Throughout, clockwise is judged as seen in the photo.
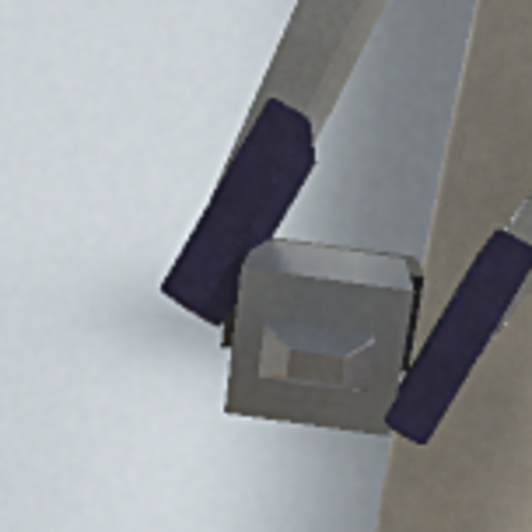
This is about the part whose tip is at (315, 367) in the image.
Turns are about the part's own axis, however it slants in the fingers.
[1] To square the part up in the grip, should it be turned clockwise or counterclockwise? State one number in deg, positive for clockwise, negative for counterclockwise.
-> 21

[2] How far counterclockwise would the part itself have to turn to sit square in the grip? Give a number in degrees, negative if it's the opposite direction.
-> -21
